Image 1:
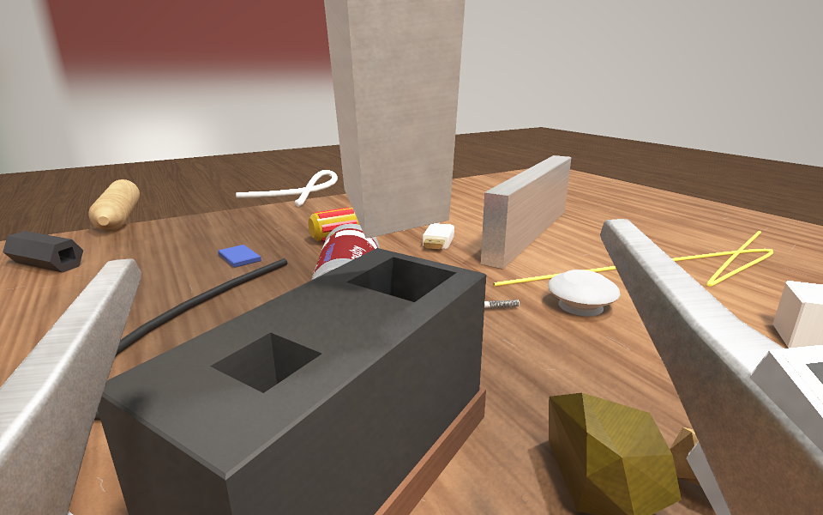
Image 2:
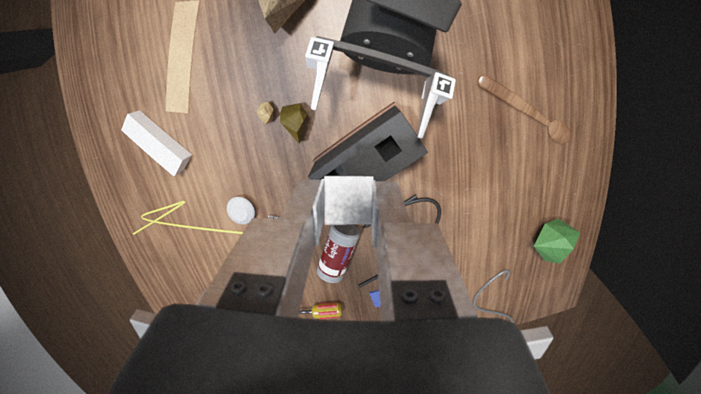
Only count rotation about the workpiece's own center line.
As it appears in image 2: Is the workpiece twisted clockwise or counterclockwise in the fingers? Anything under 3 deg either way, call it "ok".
ok
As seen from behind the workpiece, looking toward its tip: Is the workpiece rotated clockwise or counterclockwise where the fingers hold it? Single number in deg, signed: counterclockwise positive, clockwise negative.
+1.2
